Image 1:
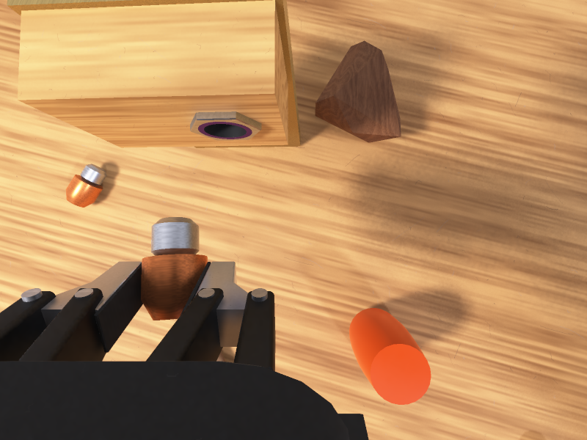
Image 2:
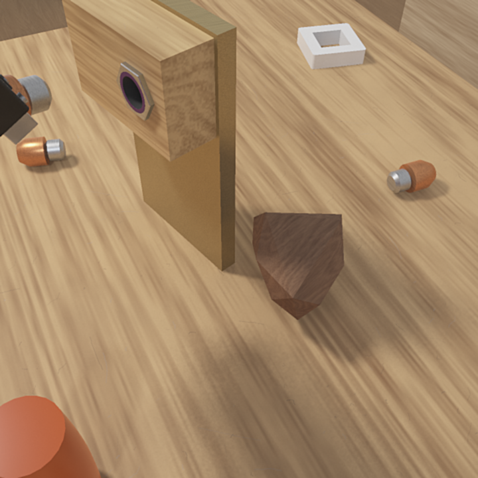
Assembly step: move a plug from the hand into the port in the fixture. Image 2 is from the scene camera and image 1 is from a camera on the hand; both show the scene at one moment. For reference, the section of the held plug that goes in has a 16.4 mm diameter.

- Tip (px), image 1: (175, 220)
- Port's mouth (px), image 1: (225, 131)
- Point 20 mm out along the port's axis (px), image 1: (225, 180)
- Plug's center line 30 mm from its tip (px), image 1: (175, 303)
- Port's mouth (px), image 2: (132, 92)
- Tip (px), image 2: (44, 91)
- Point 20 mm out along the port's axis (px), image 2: (96, 108)
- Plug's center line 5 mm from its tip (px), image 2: (34, 94)
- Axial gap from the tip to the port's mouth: 36.1 mm
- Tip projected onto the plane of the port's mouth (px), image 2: (111, 64)
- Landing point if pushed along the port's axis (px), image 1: (177, 124)

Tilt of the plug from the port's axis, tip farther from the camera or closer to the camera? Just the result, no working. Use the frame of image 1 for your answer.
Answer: Farther

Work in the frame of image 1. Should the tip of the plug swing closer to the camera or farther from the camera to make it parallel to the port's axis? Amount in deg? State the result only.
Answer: Closer, 11°

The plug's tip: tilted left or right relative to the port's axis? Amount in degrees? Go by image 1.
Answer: Left, 2°

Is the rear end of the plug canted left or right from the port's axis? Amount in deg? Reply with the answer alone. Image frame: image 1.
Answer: Right, 2°

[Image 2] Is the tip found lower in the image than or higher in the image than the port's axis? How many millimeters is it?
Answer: Higher, 15.8 mm

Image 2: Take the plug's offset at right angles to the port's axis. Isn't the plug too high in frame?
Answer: Yes

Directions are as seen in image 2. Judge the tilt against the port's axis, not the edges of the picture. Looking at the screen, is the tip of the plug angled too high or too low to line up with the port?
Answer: Too low

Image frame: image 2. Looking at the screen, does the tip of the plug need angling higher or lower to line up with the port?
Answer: Higher
